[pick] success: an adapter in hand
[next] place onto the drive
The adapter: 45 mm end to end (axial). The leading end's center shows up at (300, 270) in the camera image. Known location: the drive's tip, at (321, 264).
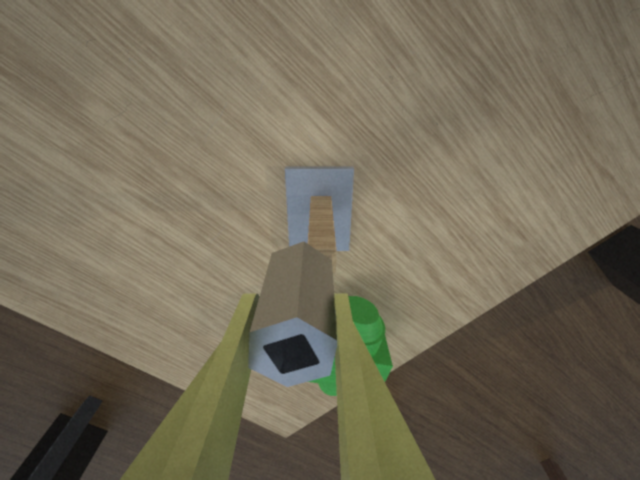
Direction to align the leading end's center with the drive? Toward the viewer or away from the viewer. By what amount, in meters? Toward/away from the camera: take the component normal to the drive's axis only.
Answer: 0.0015 m toward
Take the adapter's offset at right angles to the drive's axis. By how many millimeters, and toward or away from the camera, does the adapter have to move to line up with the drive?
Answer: 1.5 mm toward the camera.
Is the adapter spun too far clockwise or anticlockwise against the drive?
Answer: anticlockwise
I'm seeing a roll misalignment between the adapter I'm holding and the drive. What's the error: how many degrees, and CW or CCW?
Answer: 22° CCW
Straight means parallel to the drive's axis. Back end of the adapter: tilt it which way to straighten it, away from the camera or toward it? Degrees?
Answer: Away from the camera, 2°
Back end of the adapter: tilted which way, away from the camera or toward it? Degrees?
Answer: Toward the camera, 2°
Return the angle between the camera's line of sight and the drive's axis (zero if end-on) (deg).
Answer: 34
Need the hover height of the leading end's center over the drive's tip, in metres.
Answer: 0.0034
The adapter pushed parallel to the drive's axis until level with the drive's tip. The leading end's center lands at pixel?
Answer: (300, 266)
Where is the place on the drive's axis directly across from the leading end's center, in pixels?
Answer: (321, 268)
